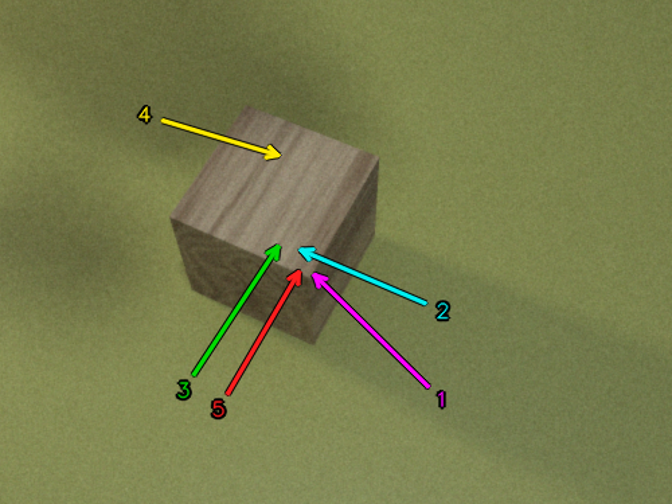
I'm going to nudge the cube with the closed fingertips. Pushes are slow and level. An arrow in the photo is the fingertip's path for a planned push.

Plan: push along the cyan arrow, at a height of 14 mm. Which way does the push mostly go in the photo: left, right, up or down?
left

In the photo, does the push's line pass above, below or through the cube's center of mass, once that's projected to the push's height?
Through it

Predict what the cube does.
It slides along with almost no turn.
